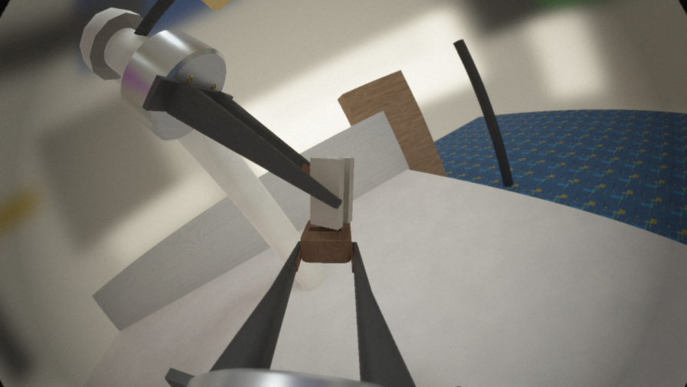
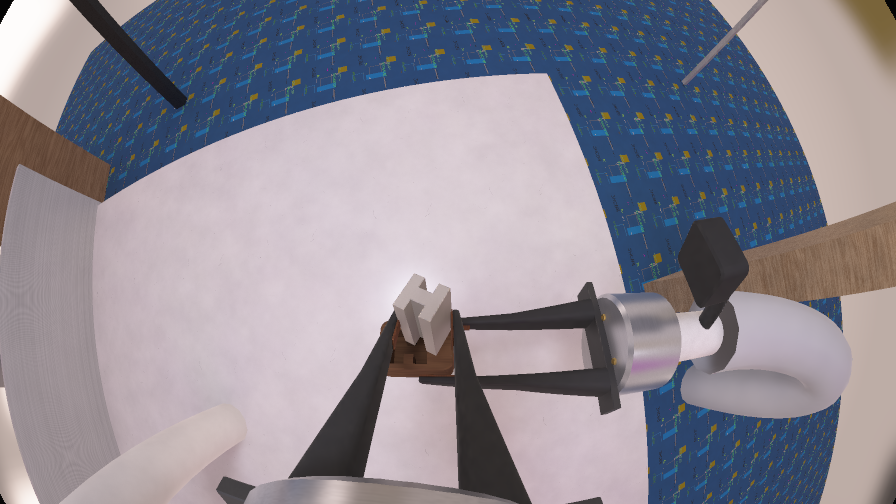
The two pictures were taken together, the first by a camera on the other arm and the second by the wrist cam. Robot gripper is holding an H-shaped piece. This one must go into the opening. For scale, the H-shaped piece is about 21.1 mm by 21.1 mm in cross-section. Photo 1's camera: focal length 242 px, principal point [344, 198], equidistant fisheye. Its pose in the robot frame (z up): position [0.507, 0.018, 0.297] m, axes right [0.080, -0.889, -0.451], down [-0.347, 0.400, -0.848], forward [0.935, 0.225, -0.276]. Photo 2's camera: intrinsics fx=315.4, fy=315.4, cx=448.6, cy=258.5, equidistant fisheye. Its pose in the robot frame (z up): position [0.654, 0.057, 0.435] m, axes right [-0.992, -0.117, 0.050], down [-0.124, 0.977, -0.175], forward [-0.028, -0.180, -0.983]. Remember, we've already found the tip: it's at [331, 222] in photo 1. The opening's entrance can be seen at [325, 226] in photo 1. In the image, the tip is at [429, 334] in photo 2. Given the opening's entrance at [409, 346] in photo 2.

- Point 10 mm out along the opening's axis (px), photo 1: [325, 213]
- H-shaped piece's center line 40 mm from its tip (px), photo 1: [332, 164]
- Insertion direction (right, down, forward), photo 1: [-0.01, 0.98, 0.22]
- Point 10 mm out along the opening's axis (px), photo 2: [406, 340]
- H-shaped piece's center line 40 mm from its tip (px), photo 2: [422, 300]
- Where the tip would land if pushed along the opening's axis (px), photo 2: [430, 338]
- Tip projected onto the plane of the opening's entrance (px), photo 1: [331, 232]
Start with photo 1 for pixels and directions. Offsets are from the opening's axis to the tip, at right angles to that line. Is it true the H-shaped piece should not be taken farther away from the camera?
No
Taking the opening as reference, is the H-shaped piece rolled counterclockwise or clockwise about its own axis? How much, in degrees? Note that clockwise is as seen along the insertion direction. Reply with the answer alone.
Clockwise, 27 degrees
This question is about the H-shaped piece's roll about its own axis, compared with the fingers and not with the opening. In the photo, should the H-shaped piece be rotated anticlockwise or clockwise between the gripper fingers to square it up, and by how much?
It should be rotated 27° anticlockwise between the fingers.
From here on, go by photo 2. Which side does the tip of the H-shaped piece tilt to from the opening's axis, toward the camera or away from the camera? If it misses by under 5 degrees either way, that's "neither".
neither
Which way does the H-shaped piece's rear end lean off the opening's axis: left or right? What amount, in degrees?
Right, 1 degree
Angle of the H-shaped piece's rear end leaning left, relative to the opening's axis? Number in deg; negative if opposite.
-1
